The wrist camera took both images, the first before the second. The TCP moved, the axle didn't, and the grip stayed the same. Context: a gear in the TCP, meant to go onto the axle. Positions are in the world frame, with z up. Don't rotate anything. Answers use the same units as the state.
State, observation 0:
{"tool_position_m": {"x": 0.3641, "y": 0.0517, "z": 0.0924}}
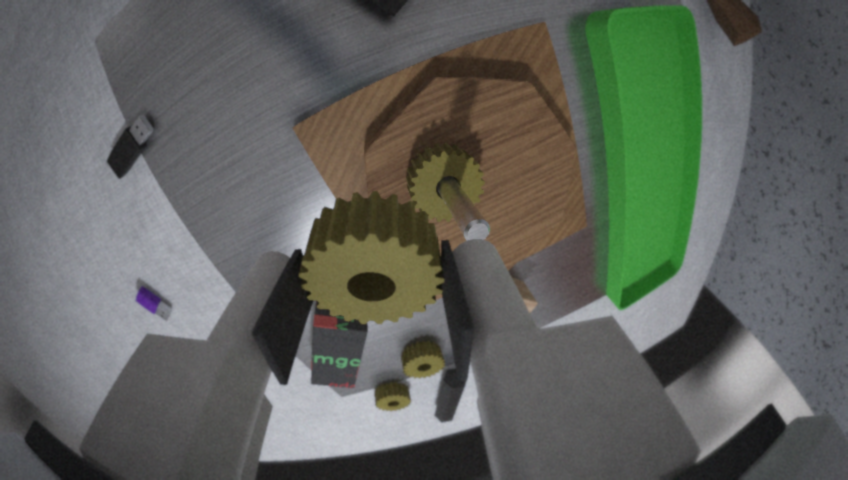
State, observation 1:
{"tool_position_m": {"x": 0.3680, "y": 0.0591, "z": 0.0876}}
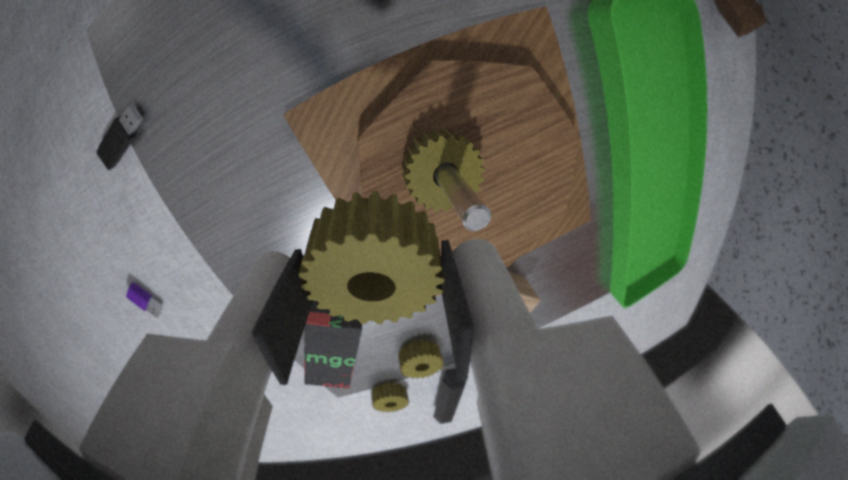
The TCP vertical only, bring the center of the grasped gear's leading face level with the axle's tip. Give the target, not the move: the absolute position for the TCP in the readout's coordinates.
{"x": 0.3680, "y": 0.0591, "z": 0.0795}
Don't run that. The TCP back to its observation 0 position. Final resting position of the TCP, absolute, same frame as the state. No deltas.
{"x": 0.3641, "y": 0.0517, "z": 0.0924}
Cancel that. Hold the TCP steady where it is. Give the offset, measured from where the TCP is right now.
{"x": 0.0000, "y": 0.0000, "z": 0.0000}
